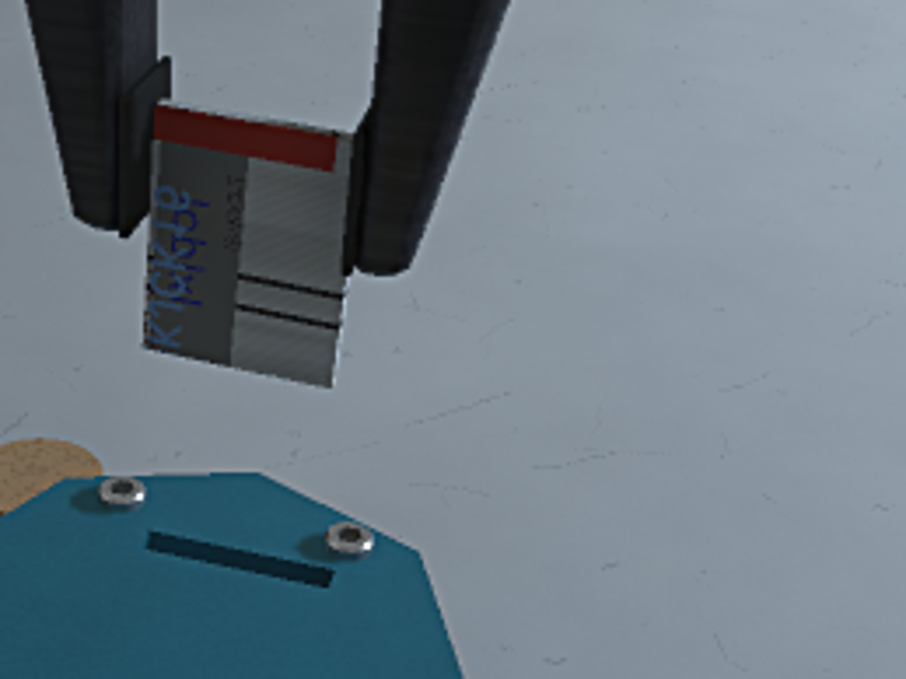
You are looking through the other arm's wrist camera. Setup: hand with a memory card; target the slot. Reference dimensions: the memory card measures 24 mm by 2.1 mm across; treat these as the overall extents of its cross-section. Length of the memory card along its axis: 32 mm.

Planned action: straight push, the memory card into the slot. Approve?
No. Tilt the memory card's rear end 2.0 degrees to the left, pivoting on its leading end. Move the memory card 1.2 mm to the right. Then guide it straight in.
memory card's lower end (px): [237, 365]
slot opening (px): [237, 559]
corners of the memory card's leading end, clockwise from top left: [147, 341], [334, 381], [331, 390], [142, 349]
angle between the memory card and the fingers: 2.0 degrees
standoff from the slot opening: 30.2 mm
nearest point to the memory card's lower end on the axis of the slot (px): [247, 365]
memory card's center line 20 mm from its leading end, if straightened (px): [245, 216]
